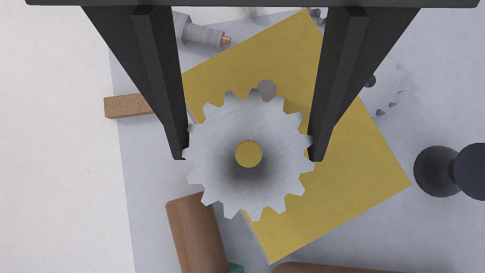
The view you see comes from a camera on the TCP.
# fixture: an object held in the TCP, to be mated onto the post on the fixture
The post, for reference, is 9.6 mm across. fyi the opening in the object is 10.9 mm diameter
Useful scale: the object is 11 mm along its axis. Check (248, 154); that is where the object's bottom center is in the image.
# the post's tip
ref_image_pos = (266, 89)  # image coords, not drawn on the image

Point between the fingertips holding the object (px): (247, 153)
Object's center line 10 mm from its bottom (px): (248, 153)
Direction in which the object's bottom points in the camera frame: [0.01, 0.10, 1.00]
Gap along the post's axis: 10 mm
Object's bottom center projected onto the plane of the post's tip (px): (248, 155)
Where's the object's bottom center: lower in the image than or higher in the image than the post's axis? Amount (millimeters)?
31 mm lower
